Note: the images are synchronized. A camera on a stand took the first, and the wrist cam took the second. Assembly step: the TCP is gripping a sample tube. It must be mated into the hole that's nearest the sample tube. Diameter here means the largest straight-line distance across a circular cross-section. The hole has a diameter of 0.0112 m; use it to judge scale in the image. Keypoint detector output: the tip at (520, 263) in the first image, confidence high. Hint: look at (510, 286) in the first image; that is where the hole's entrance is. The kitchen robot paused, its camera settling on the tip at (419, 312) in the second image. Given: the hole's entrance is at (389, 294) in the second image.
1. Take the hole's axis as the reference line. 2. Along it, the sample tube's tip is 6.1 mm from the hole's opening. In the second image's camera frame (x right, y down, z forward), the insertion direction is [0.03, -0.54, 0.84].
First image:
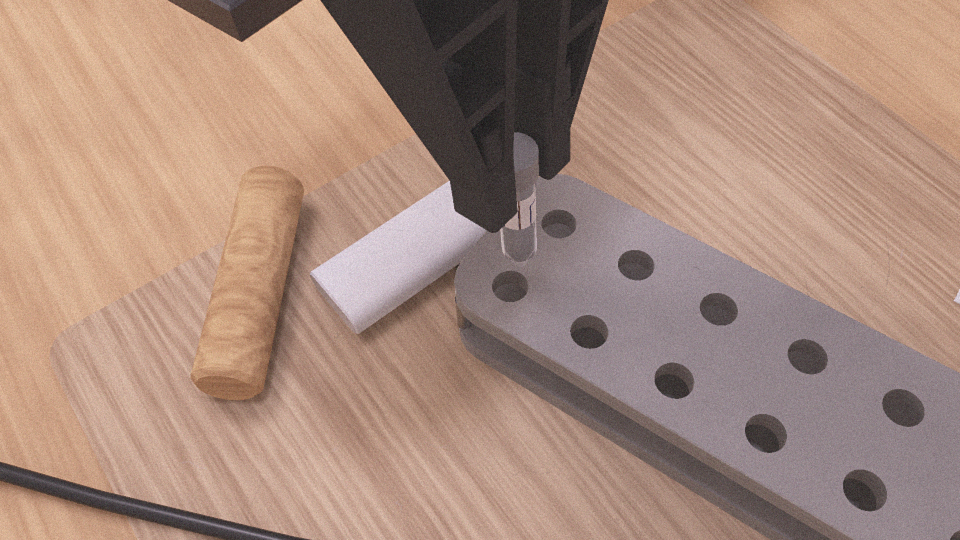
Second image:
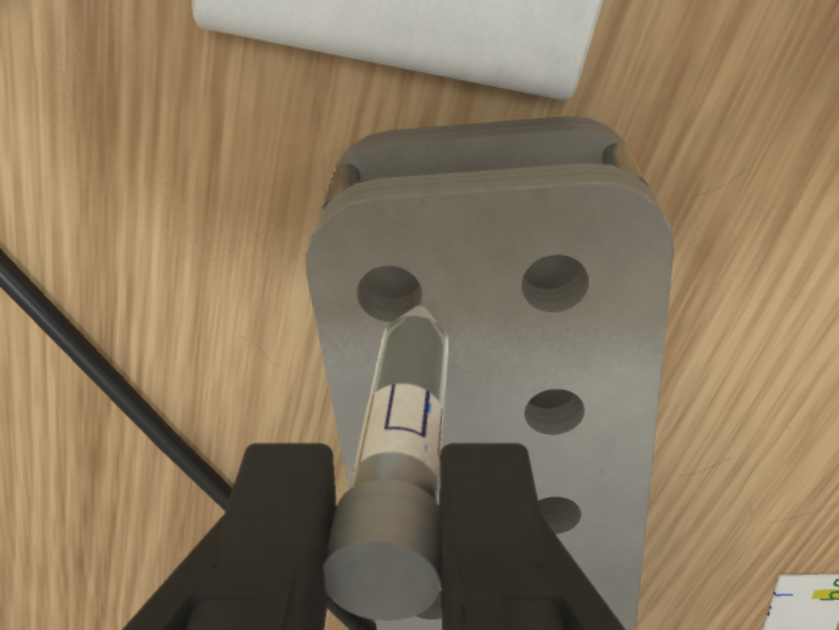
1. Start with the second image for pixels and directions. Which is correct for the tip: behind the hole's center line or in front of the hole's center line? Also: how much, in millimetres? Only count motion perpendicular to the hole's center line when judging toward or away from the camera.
In front, 0.9 mm

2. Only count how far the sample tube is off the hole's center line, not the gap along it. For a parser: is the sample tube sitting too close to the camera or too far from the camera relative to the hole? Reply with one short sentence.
It is too close to the camera.

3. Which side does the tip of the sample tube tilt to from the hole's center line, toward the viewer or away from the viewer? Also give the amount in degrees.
Away, 1°

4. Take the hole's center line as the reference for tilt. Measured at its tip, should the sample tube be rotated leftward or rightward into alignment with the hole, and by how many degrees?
Leftward, 3°

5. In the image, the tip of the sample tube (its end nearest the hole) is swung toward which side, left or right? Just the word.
right
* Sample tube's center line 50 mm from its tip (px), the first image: (513, 159)
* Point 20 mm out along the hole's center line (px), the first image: (510, 250)
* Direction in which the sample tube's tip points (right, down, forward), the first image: [0.07, 0.51, 0.86]
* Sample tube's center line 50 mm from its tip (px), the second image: (383, 557)
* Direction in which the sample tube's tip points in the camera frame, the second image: [0.08, -0.53, 0.85]
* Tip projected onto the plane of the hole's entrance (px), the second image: (421, 293)
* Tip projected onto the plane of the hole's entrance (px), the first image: (520, 274)

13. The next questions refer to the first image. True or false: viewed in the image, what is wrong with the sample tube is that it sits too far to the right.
True

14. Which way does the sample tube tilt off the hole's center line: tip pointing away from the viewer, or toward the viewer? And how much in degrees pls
Away, 1°
